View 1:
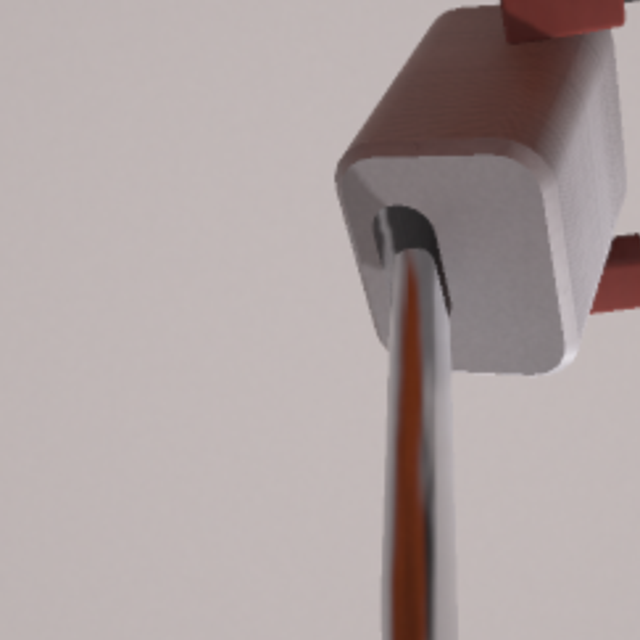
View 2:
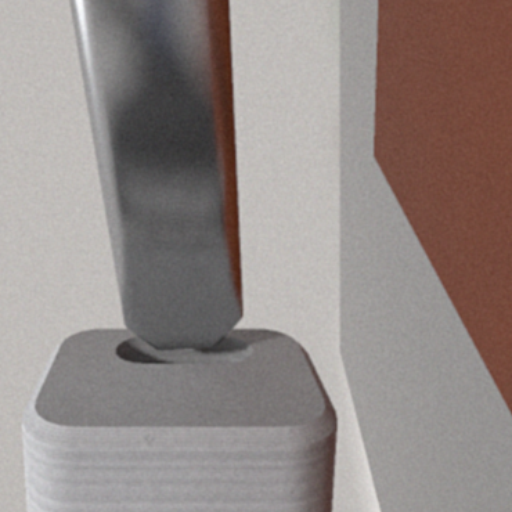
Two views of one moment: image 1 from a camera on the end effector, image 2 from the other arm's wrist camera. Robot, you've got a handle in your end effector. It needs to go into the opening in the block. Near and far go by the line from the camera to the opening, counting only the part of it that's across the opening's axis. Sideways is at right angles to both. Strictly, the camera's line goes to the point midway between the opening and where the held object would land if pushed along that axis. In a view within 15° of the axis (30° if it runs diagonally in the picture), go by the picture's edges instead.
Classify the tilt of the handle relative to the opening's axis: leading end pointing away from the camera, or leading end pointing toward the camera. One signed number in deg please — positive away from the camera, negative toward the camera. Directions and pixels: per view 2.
17
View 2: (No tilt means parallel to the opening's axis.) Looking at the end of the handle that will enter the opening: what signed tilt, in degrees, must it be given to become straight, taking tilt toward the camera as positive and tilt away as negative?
17°
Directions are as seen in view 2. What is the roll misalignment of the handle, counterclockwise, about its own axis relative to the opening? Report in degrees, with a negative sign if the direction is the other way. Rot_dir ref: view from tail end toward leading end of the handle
-1
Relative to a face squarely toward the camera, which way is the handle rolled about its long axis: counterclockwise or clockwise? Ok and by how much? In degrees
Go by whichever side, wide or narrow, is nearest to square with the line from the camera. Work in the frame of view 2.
Clockwise, 4 degrees
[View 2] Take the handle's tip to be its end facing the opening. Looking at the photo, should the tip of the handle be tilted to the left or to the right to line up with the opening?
To the left.
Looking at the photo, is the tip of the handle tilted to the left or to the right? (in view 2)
To the right.
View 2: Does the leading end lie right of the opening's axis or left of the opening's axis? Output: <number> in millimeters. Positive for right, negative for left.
0.2
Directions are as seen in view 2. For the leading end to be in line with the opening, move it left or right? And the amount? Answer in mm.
Left, 0.2 mm
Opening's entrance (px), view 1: (412, 267)
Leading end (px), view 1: (421, 276)
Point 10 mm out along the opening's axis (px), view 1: (386, 318)
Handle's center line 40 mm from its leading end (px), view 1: (421, 549)
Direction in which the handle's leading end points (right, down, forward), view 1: [0.00, -0.69, 0.73]
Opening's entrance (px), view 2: (184, 349)
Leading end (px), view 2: (186, 340)
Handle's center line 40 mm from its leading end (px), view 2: (150, 12)
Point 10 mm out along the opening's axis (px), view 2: (184, 275)
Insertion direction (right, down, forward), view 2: [0.00, 0.98, 0.21]
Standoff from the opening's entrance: 2.1 mm
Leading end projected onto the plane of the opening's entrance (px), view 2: (186, 355)
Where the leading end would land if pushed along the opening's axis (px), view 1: (426, 266)
